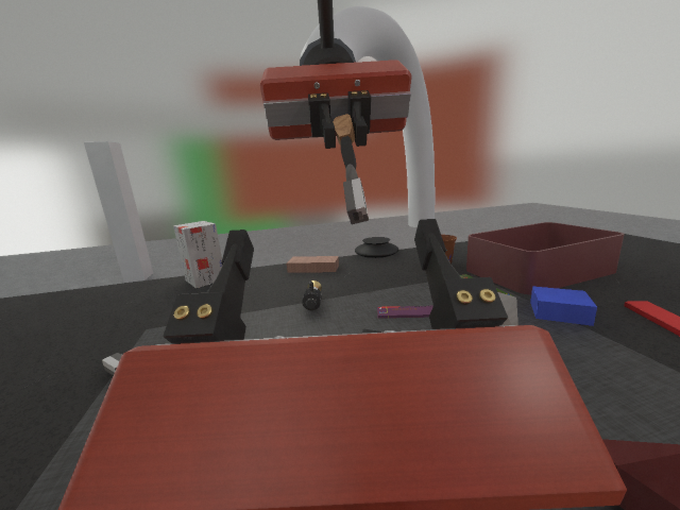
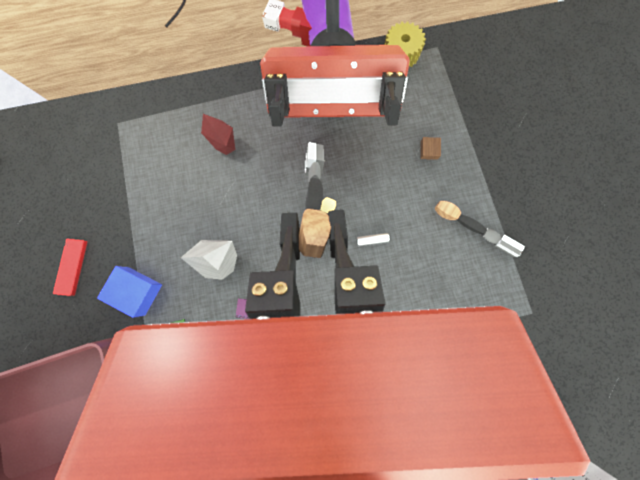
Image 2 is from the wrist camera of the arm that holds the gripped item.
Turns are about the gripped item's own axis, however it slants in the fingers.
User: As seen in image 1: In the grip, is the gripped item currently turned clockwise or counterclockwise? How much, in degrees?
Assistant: Counterclockwise, 14°
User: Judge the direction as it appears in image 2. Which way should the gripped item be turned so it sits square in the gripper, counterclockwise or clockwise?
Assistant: Counterclockwise
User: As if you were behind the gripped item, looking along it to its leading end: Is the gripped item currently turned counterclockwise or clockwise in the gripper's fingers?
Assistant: Clockwise
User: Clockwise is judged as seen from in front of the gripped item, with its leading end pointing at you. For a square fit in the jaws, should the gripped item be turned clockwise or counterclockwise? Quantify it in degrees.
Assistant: Clockwise, 14°
